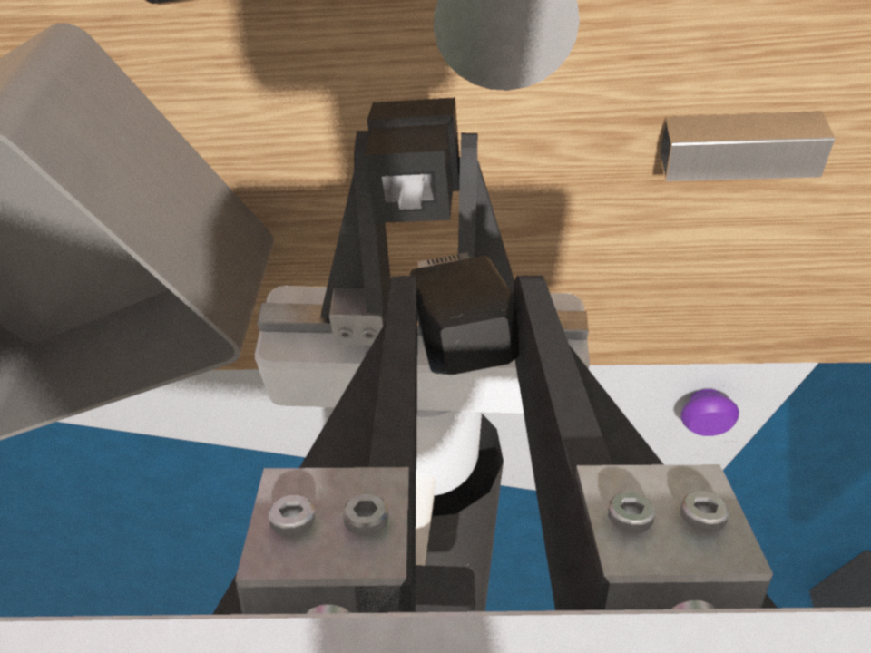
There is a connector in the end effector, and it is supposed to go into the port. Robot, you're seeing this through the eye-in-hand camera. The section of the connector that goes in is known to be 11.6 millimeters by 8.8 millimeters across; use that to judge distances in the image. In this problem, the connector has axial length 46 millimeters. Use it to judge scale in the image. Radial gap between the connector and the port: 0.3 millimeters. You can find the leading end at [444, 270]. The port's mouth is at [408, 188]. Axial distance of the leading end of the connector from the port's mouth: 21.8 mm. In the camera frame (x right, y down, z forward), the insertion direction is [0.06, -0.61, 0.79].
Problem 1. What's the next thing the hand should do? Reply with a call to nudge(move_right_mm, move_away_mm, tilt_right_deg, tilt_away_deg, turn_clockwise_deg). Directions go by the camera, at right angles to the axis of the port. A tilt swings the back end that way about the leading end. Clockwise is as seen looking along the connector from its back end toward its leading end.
nudge(-11.5, -7.9, -8, 18, 4)
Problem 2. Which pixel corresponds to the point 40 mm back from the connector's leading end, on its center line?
[472, 334]
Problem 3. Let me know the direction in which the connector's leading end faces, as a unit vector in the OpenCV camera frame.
[-0.11, -0.36, 0.93]
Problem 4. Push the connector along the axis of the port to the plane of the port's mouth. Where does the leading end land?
[449, 222]
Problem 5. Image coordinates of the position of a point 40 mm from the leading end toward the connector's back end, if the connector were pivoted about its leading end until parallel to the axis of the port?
[433, 387]
